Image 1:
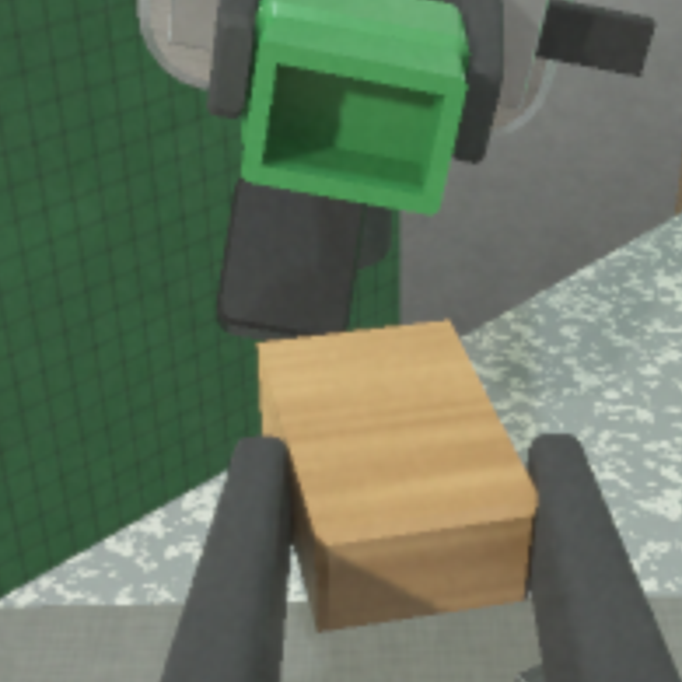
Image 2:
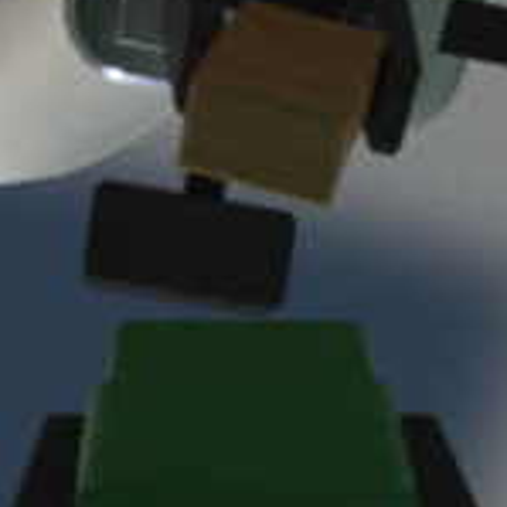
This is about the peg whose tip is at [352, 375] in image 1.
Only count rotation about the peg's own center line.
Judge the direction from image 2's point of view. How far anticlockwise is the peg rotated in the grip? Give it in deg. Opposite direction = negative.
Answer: 1
